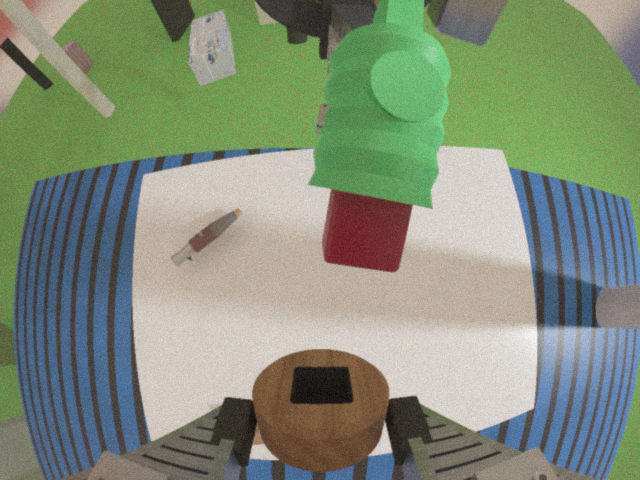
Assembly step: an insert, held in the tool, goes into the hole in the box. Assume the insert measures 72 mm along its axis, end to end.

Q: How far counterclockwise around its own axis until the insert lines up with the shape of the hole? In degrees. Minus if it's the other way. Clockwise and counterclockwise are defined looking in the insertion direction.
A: -1
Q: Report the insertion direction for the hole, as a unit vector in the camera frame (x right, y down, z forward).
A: [0.00, 0.98, 0.19]
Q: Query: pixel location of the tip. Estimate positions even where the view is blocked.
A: (356, 258)
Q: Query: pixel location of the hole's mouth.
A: (321, 383)
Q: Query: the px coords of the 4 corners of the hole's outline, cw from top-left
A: (294, 366), (348, 366), (354, 403), (289, 403)
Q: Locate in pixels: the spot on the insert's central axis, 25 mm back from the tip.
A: (378, 134)
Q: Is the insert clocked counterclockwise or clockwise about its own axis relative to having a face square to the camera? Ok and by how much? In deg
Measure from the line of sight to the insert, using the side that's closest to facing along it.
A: 12° counterclockwise
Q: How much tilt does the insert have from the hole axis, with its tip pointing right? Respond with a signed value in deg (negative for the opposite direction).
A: -10
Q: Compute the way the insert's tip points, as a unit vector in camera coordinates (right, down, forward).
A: [-0.16, 0.96, 0.21]
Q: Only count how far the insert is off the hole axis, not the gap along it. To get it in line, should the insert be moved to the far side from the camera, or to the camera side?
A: To the camera side, 1 mm.
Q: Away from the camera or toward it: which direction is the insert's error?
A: Away from the camera.
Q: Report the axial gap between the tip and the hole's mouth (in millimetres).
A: 32
